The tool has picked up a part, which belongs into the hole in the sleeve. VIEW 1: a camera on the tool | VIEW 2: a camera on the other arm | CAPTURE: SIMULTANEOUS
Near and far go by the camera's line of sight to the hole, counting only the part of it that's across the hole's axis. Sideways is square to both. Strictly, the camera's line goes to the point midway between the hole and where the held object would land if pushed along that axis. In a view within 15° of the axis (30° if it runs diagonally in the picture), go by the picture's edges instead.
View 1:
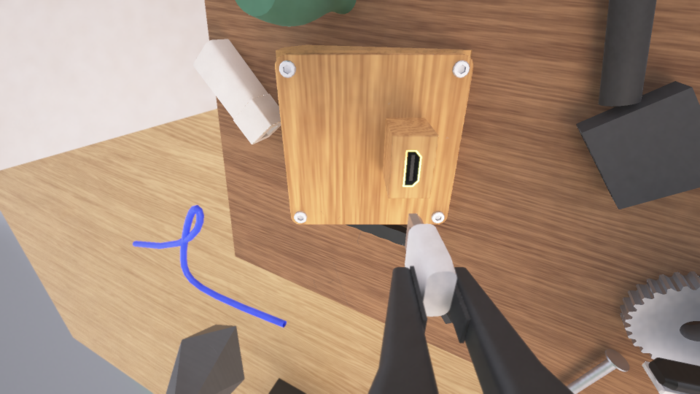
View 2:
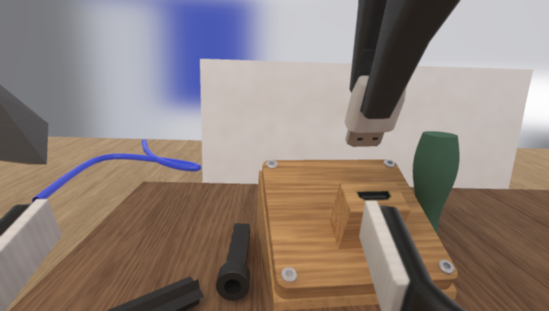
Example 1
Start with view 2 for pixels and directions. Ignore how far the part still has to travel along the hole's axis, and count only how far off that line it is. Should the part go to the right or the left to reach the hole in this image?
The right
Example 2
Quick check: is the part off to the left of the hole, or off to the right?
It's off to the left.
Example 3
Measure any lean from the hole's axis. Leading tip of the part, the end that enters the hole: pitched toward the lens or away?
Away
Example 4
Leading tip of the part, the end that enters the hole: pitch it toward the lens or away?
Toward the lens
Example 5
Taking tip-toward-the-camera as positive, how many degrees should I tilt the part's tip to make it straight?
4.2 degrees
